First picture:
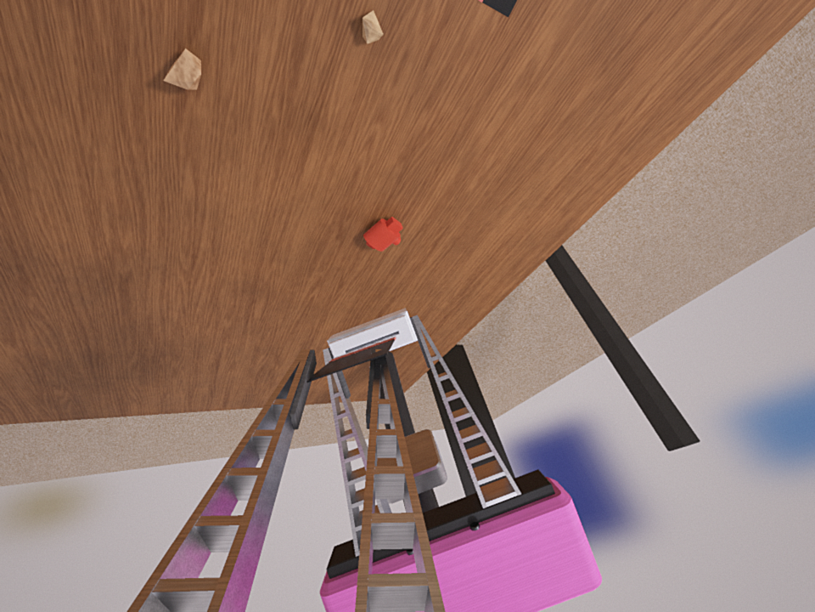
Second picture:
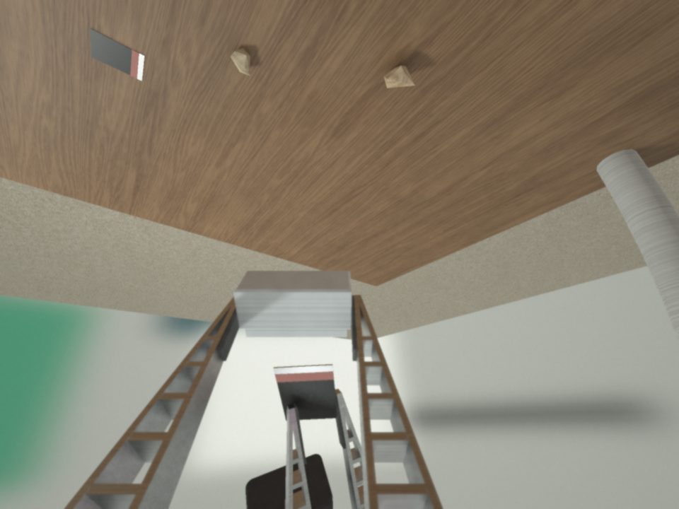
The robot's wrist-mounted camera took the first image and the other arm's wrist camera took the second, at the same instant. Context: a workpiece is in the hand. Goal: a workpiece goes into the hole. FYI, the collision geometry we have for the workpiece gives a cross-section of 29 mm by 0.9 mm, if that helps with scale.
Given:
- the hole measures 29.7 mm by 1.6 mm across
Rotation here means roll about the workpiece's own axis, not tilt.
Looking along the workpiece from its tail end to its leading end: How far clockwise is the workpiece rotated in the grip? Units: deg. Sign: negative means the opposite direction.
-20
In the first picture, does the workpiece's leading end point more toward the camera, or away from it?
Away
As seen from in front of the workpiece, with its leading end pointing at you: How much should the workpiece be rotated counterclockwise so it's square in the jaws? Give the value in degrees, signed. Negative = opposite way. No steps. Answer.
20
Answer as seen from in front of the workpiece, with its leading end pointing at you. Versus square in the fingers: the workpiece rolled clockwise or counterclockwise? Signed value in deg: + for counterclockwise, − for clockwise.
-20
